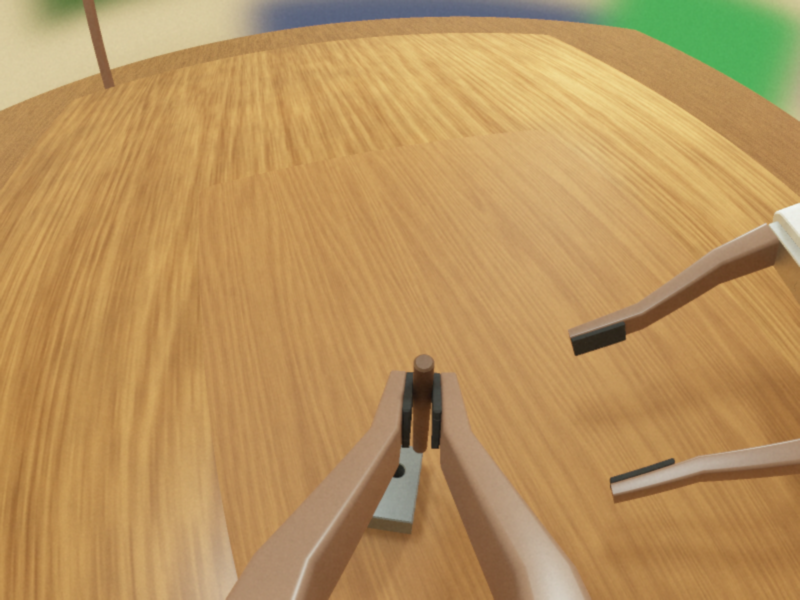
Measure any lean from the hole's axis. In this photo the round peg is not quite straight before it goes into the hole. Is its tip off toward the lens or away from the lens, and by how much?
Away from the lens, 5°

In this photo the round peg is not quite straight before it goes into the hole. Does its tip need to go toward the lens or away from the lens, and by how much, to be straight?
Toward the lens, 5°

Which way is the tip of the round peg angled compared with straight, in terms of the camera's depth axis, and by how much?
Away from the camera, 5°

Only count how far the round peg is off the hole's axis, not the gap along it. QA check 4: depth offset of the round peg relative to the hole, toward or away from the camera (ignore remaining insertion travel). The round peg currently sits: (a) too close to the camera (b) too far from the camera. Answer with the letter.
b

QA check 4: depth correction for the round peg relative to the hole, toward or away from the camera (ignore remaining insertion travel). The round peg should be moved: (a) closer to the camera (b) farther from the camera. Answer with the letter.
a

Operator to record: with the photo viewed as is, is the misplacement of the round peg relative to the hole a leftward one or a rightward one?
Rightward
